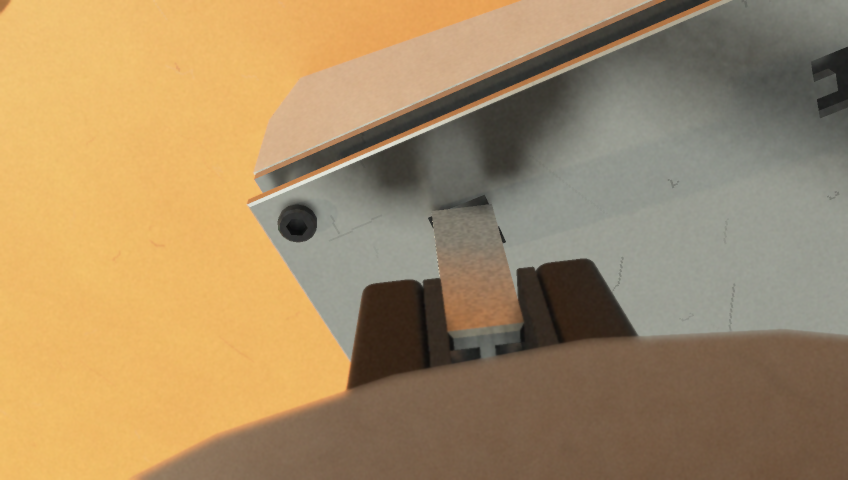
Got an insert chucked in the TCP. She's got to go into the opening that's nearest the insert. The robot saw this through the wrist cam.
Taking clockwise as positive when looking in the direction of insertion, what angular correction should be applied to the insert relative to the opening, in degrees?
-18°
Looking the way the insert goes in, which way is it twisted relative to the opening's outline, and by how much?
Clockwise, 18°
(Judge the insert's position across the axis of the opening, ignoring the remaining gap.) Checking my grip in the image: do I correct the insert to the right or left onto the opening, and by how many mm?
Right, 0.6 mm
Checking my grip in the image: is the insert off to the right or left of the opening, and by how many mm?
Left, 0.6 mm
